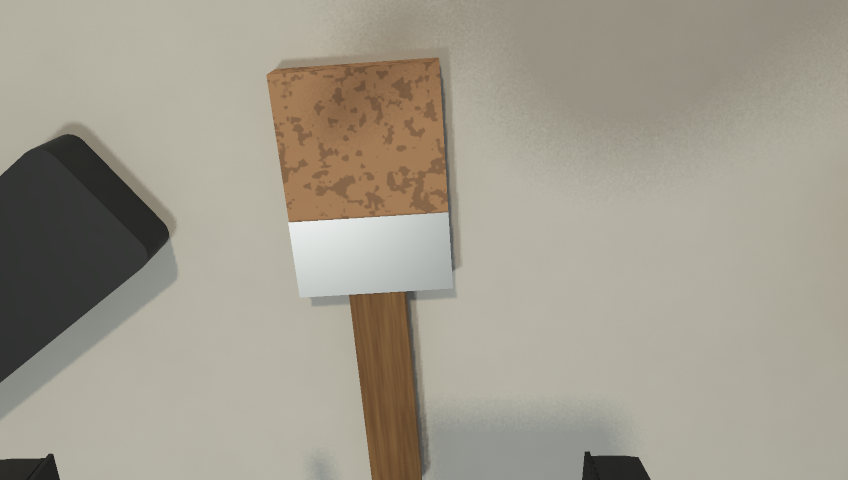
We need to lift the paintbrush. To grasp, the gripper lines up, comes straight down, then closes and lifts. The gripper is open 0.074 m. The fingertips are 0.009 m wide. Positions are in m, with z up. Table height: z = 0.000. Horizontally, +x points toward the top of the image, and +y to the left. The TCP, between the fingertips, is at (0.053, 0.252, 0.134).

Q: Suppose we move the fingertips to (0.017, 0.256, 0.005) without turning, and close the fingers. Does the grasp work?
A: Yes.

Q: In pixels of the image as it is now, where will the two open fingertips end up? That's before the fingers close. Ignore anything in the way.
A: (262, 298) and (482, 296)

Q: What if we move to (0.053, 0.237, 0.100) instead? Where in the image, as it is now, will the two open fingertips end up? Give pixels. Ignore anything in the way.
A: (232, 354) and (627, 351)
